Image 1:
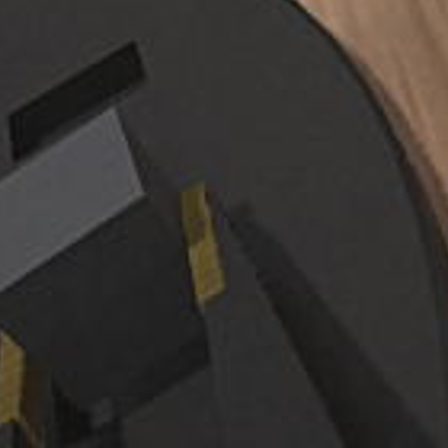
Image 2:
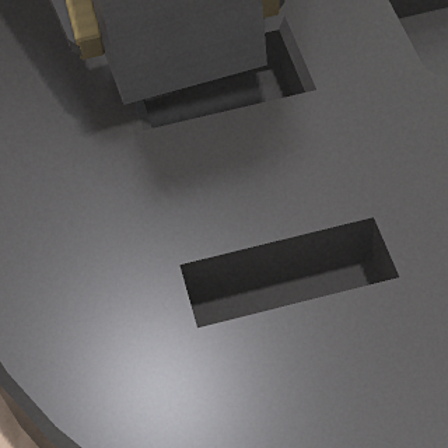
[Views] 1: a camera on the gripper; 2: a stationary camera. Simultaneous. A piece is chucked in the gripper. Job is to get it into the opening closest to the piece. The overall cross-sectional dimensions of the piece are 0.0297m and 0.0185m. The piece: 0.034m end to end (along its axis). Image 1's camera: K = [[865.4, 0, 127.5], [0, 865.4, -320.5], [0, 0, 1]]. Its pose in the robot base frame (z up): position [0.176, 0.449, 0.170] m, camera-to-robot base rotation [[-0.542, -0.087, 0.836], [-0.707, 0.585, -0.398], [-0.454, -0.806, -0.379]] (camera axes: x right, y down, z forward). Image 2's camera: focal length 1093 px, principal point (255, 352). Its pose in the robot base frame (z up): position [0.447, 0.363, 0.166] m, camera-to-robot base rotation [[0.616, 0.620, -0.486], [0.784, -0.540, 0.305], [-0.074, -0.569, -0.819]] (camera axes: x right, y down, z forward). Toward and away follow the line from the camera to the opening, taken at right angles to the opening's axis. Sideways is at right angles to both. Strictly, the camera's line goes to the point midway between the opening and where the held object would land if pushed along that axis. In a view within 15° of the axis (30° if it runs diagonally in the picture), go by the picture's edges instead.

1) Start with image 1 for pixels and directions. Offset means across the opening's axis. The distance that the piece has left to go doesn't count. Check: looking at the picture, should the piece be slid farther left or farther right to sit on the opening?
Farther left
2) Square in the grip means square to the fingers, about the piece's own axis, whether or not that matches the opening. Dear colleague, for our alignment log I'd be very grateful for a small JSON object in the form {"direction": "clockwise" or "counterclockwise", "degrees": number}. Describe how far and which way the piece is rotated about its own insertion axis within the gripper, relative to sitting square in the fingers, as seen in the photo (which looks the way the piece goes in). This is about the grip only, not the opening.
{"direction": "counterclockwise", "degrees": 3.3}
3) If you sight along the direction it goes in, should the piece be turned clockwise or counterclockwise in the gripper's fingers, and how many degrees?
Clockwise, 3.3 degrees
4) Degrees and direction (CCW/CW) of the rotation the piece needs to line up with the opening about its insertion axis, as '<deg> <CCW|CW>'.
3.6 CW
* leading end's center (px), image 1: (143, 308)
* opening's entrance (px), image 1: (123, 333)
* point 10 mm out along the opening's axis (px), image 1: (97, 304)
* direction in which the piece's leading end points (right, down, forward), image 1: [0.45, 0.81, 0.38]
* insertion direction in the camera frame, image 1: [0.45, 0.81, 0.38]
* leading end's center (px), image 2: (183, 55)
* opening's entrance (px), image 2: (216, 70)
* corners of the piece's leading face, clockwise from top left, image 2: (102, 47), (239, 9), (267, 65), (123, 104)
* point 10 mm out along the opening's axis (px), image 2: (211, 31)
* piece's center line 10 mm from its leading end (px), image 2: (176, 15)
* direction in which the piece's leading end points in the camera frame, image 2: [0.07, 0.57, 0.82]
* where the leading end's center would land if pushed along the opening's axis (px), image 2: (186, 73)
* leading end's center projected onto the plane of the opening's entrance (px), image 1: (154, 322)
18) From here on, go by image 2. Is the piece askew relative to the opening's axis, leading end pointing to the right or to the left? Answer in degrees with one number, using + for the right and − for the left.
0.0
